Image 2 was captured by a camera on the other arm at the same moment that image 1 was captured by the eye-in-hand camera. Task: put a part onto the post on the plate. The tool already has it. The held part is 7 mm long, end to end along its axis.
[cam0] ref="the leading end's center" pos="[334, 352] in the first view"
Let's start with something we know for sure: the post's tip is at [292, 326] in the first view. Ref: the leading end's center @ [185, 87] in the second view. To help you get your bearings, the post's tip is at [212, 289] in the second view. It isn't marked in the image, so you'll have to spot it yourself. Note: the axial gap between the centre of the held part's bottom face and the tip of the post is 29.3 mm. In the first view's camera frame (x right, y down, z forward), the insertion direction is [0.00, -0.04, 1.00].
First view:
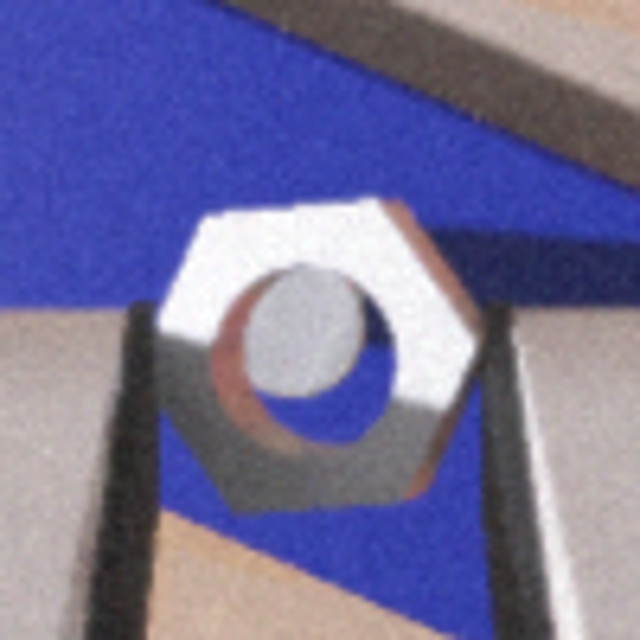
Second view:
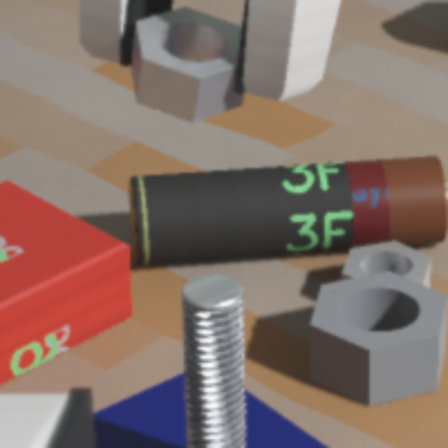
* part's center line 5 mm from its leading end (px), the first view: [312, 357]
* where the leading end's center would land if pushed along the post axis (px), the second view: [191, 291]
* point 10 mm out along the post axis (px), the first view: [291, 345]
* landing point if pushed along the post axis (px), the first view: [332, 294]
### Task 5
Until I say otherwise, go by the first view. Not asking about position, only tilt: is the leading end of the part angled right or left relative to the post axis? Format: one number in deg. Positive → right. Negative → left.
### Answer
11
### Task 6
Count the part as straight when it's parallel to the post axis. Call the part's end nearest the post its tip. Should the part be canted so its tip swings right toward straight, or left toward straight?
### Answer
Left
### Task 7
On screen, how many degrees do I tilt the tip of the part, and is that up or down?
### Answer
3°, up
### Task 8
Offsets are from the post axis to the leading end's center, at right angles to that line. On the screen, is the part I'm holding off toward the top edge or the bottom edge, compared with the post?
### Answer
top
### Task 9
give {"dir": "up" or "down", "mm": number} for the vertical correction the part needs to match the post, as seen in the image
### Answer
{"dir": "down", "mm": 1.7}
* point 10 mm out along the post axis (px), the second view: [210, 222]
